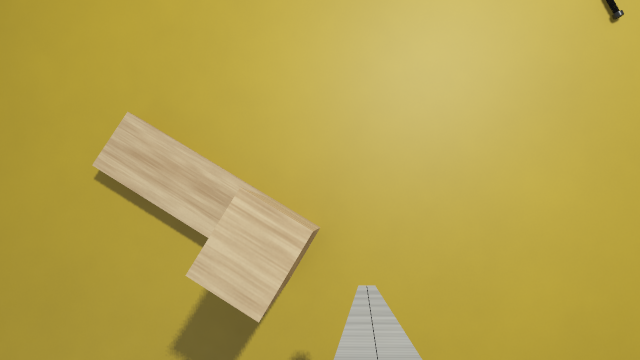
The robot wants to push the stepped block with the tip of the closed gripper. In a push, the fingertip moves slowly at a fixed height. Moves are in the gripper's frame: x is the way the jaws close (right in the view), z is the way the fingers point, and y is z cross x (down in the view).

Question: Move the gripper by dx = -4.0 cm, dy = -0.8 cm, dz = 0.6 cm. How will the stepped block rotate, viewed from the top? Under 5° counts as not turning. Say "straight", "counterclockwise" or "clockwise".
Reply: clockwise

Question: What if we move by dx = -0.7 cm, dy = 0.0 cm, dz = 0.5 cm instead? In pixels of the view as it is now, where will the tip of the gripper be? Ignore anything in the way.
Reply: [343, 289]
